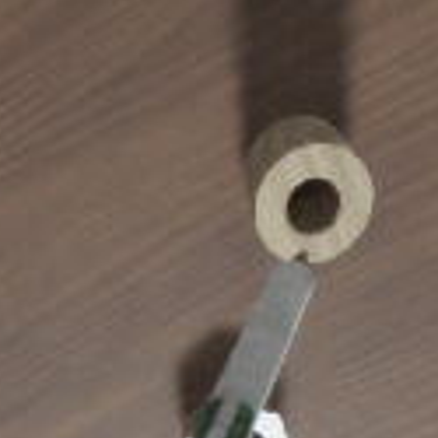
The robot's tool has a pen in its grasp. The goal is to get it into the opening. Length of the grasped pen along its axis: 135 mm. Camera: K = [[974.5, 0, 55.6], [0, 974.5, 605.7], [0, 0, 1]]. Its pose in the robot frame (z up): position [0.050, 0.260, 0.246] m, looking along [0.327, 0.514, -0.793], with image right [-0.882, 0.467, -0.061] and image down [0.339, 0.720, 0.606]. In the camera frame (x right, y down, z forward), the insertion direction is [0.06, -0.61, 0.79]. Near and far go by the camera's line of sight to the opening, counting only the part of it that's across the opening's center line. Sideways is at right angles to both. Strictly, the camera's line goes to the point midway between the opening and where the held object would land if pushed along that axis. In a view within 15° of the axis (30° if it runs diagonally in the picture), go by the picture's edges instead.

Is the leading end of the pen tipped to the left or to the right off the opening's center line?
Right
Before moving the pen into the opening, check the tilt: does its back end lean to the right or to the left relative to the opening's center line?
Left
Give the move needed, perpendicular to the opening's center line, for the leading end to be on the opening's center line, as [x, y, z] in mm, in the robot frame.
[-4.9, -1.4, 0.0]
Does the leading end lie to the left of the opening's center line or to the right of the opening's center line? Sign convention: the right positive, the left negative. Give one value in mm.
-5.0
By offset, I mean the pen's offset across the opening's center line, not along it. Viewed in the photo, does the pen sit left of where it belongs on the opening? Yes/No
Yes
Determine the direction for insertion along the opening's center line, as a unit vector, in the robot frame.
[0.00, 0.00, -1.00]
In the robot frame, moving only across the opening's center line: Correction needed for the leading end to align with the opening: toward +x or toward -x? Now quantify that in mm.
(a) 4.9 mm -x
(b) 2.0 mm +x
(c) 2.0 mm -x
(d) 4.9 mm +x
a
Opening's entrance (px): (313, 205)
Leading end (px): (305, 250)
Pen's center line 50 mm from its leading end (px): (245, 384)
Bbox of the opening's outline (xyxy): [286, 177, 340, 233]
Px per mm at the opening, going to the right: 5.2
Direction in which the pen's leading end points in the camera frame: [0.36, -0.68, 0.64]
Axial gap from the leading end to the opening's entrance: 18.5 mm
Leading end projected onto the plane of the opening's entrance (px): (293, 223)
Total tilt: 20°
